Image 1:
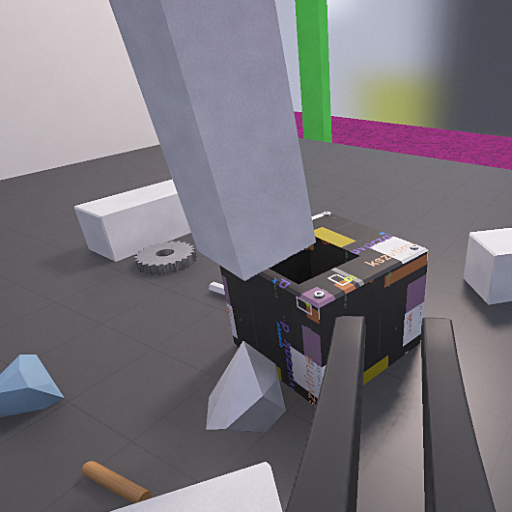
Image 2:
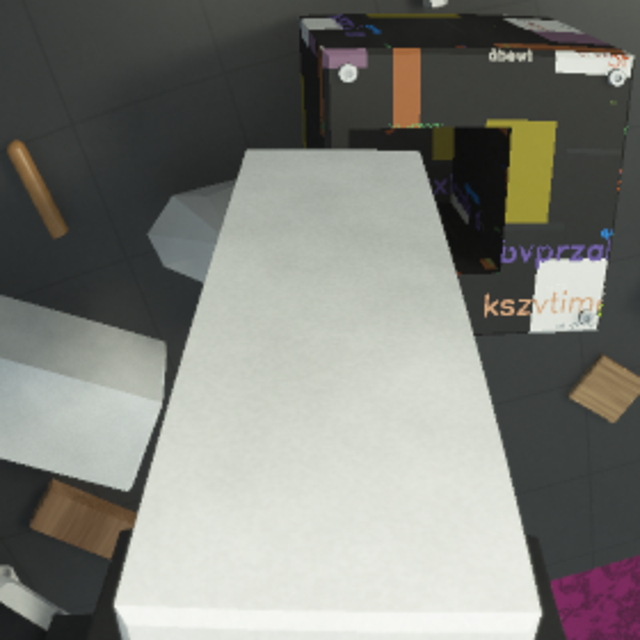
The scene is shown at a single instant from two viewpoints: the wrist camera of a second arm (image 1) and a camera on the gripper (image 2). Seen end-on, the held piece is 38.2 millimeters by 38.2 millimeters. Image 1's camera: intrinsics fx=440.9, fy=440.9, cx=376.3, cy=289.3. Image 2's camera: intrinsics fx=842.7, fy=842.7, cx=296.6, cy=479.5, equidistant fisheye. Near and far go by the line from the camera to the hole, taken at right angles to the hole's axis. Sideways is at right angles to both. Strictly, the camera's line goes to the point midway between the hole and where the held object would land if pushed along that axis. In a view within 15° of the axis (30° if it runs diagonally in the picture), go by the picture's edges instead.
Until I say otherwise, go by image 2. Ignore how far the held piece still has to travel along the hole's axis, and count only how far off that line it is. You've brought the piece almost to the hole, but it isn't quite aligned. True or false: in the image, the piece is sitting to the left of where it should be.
True
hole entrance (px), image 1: (304,256)
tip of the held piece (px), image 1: (257,248)
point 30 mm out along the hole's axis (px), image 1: (299,199)
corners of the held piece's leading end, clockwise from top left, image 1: (202,252), (266,222), (312,244), (245,280)
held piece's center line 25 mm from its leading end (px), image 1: (243,197)
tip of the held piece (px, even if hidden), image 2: (332,225)
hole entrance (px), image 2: (429,204)
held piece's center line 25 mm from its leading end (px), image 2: (332,271)
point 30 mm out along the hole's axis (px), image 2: (459,252)
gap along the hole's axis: 0.0129 m
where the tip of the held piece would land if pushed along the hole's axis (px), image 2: (326,206)
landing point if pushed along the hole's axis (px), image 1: (260,273)
